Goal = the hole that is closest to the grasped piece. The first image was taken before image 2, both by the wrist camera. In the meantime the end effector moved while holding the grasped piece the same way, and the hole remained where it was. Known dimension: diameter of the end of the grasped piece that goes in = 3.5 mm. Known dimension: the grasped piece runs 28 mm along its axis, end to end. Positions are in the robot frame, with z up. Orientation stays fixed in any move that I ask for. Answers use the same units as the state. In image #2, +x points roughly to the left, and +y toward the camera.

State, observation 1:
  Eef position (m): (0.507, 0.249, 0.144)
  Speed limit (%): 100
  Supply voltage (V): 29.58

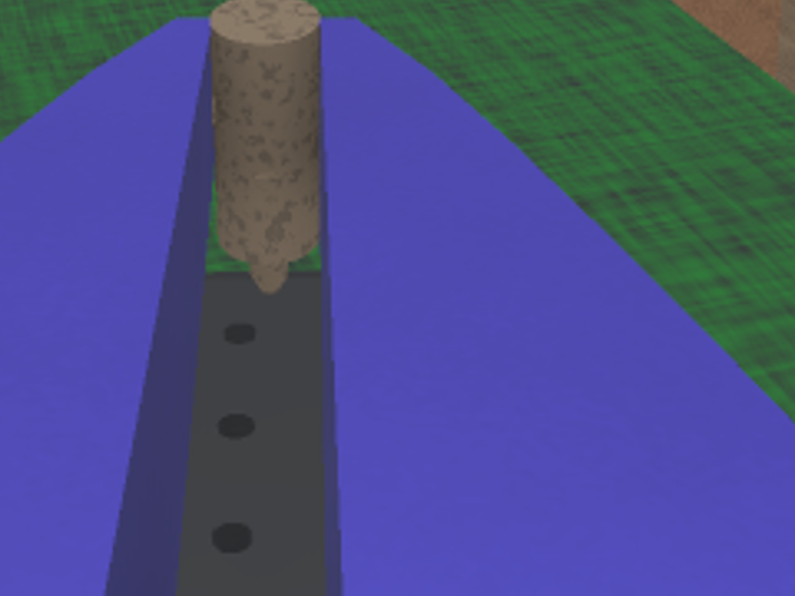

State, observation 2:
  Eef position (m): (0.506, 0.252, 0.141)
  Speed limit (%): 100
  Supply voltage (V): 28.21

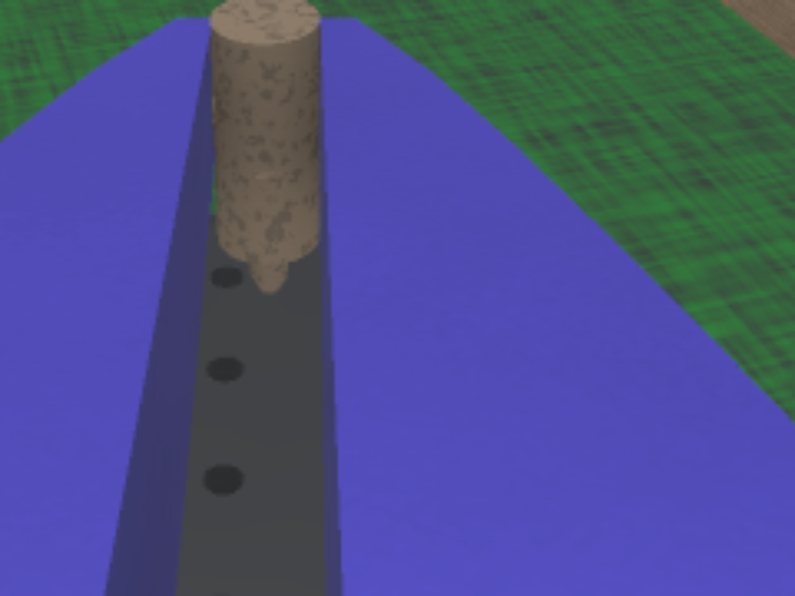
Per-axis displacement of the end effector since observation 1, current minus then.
(-0.001, 0.003, -0.003)
